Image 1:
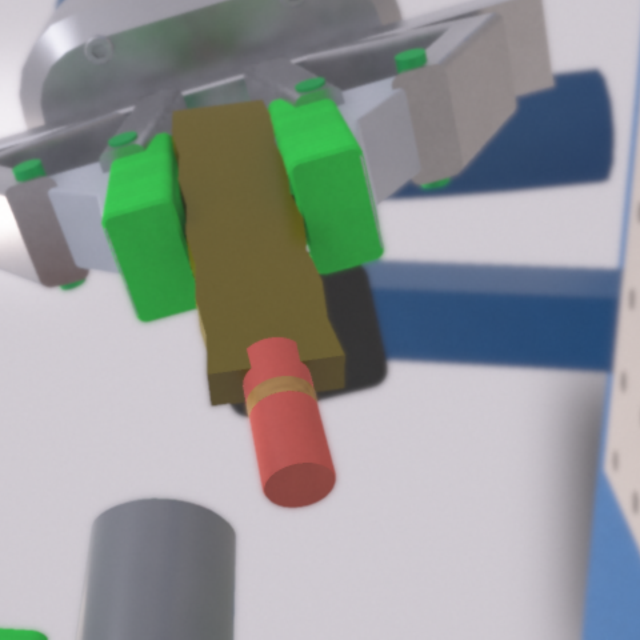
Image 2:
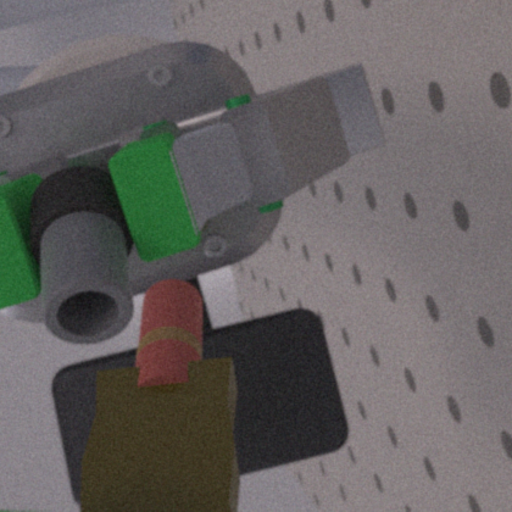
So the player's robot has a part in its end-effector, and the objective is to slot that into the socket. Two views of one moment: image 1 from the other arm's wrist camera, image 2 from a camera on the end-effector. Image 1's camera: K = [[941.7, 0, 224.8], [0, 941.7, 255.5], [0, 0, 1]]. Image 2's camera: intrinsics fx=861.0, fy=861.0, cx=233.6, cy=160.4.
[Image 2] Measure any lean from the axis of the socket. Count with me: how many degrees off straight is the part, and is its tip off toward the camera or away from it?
5.9 degrees, away from the camera.
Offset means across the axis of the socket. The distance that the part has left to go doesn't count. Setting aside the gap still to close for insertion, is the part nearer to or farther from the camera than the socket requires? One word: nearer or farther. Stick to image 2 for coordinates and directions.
nearer
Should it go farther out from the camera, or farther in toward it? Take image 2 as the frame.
Farther out from the camera, 8 mm.
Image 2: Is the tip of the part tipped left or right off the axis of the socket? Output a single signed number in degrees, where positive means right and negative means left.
9.7
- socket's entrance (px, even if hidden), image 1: [164, 532]
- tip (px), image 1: [300, 486]
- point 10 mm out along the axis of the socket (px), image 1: [172, 431]
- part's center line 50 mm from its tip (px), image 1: [234, 189]
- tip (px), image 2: [172, 301]
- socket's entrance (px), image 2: [88, 314]
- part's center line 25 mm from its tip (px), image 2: [162, 462]
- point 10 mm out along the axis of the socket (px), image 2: [93, 370]
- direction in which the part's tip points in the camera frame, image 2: [-0.02, -0.49, 0.87]
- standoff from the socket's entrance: 9 mm
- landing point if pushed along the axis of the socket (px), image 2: [163, 256]
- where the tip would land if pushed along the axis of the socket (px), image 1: [302, 572]
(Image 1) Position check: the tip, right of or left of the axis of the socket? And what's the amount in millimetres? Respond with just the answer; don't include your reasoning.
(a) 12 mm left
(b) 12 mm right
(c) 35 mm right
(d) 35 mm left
b
